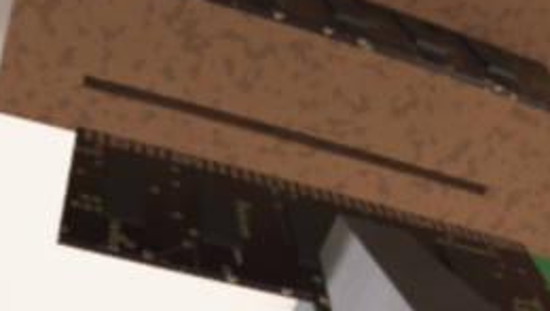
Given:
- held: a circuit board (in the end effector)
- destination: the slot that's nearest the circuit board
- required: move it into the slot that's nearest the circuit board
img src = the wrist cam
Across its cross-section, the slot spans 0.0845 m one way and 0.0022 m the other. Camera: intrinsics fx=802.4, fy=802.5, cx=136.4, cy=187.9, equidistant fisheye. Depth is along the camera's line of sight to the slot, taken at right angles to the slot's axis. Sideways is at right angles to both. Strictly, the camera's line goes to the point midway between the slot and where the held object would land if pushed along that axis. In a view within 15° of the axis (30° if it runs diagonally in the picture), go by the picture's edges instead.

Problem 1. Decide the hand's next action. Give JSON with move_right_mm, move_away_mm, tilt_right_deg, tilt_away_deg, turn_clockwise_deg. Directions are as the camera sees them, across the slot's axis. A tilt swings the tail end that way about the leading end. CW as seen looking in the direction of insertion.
{"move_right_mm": 0.1, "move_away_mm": -0.1, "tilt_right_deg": 0, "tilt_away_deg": 0, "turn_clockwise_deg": 0}

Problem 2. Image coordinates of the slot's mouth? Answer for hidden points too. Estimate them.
(301, 138)

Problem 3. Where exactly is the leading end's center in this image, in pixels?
(320, 192)

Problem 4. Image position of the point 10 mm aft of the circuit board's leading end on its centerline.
(331, 224)

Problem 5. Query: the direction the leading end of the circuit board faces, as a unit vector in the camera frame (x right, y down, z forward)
[0.01, -0.51, 0.86]

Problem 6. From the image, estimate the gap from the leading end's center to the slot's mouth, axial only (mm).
20

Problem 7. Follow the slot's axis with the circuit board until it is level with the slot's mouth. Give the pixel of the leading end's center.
(301, 139)

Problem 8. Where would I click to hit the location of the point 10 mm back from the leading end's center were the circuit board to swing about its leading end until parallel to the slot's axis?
(332, 224)
